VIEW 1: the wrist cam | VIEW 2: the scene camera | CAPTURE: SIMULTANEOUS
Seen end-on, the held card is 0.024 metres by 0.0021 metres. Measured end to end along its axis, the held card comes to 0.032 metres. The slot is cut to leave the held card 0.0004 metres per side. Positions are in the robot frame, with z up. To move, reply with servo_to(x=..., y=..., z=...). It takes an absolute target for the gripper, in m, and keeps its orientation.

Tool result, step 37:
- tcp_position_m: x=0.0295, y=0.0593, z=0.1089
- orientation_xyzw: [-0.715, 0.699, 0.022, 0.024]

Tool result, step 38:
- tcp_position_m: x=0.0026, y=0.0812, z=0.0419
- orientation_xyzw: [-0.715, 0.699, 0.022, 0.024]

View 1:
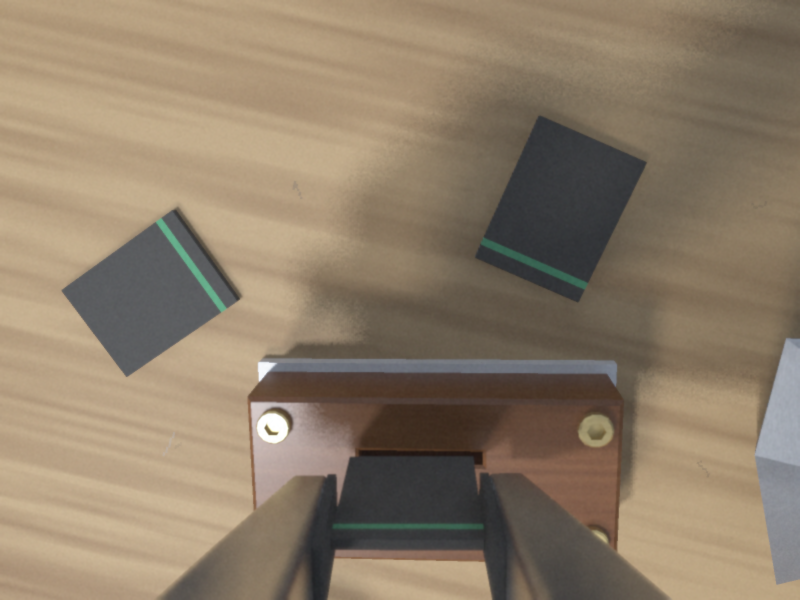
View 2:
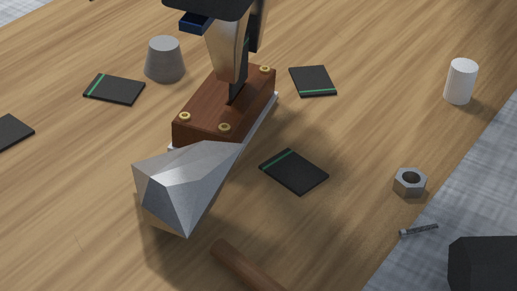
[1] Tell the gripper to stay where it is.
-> servo_to(x=0.0026, y=0.0812, z=0.0419)
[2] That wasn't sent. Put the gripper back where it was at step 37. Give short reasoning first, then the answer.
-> Now at x=0.0026, y=0.0812, z=0.0419
Move by x=0.0269, y=-0.0219, z=0.0670
x: 0.0026 + 0.0269 = 0.0295
y: 0.0812 - 0.0219 = 0.0593
z: 0.0419 + 0.0670 = 0.1089
=> servo_to(x=0.0295, y=0.0593, z=0.1089)
